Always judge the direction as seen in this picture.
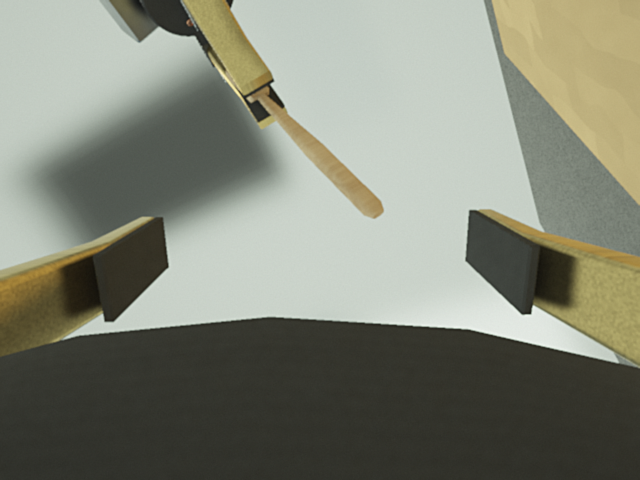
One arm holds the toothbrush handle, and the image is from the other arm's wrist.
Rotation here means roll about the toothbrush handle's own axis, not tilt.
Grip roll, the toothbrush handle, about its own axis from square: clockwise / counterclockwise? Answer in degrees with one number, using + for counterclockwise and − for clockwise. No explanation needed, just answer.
-18
